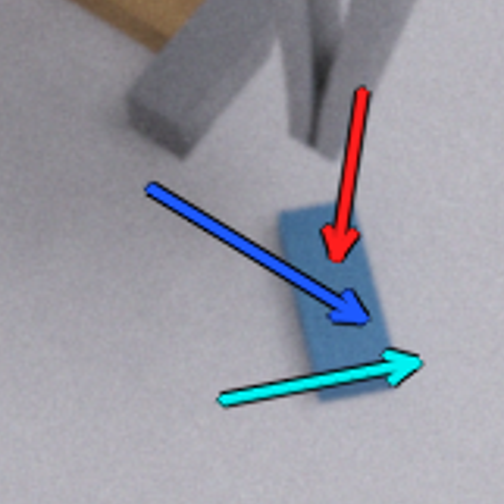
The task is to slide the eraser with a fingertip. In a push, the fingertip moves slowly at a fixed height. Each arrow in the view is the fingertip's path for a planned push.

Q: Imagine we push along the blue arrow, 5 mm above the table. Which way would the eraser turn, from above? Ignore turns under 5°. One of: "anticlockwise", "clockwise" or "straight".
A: clockwise
